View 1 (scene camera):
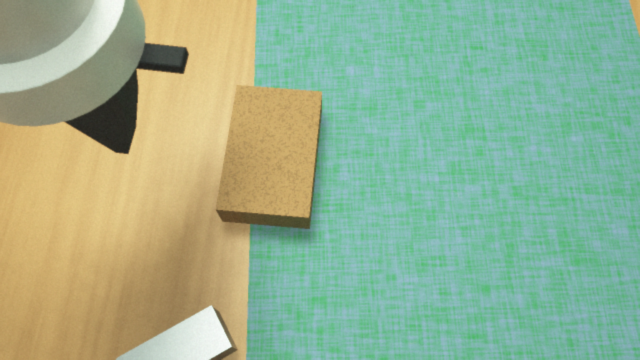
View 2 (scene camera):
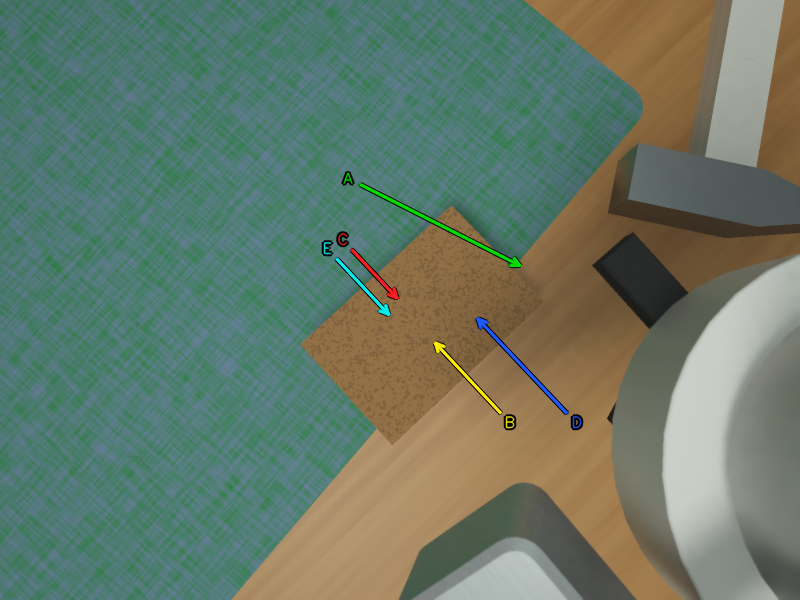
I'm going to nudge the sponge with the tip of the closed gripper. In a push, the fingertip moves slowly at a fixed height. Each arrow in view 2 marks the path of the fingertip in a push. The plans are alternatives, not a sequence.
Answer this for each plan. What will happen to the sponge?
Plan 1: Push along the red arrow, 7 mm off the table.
It slides along with almost no turn.
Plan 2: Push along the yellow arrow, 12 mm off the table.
It slides along with almost no turn.
